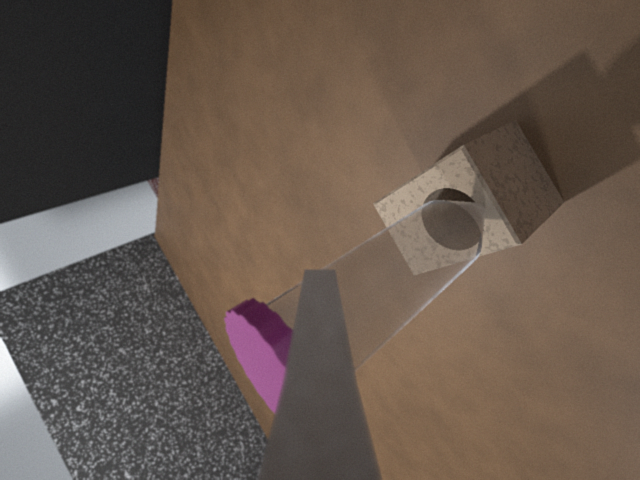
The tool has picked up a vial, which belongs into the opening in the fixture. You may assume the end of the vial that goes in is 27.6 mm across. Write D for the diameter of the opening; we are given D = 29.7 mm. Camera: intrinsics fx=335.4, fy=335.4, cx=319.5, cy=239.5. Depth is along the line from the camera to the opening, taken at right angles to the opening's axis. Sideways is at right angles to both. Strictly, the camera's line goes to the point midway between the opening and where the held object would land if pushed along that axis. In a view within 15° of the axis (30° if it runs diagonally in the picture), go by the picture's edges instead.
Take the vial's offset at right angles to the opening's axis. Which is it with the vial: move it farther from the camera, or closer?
Move it farther from the camera, 13 mm.
